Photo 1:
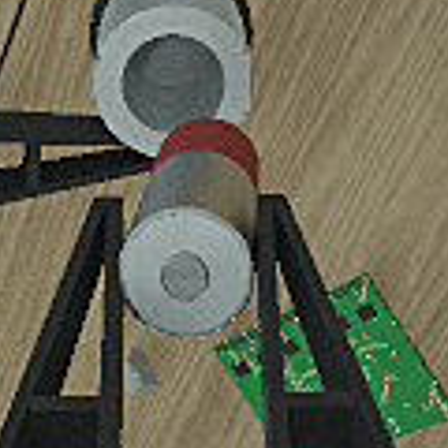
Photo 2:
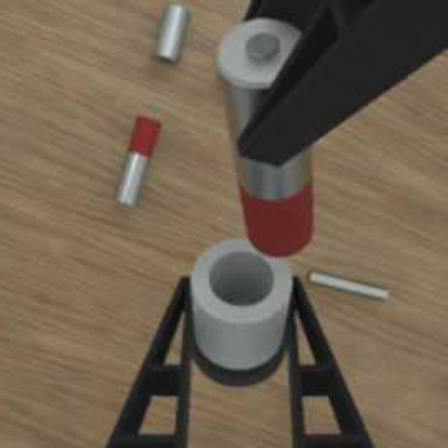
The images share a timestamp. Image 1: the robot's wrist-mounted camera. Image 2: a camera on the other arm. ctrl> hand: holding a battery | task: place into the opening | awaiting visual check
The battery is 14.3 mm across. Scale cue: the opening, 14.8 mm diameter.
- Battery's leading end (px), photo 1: [207, 168]
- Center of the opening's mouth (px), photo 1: [173, 84]
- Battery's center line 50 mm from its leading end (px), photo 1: [185, 274]
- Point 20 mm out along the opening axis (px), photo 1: [175, 131]
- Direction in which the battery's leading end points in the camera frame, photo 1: [0.05, -0.25, 0.97]
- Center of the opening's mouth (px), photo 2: [241, 278]
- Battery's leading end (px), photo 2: [280, 229]
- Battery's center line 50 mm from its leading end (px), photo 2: [262, 50]
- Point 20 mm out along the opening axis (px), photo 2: [244, 223]
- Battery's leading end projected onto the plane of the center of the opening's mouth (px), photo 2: [276, 259]
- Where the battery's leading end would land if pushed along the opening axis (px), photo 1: [205, 140]

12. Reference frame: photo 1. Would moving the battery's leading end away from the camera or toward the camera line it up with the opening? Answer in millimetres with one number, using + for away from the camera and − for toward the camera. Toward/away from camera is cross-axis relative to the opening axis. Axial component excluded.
-8.7

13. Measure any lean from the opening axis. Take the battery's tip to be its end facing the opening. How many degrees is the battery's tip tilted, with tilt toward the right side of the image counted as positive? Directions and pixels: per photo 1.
4°

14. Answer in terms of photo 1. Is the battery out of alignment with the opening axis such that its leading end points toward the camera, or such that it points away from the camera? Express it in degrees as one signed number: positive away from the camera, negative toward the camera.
+8

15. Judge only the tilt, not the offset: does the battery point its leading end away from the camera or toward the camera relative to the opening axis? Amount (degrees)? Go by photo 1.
Away, 8 deg

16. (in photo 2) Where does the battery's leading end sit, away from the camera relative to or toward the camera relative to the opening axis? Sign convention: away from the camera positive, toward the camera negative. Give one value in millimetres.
+6.0

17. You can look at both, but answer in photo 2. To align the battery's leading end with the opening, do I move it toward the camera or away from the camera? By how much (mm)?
Toward, 6.0 mm
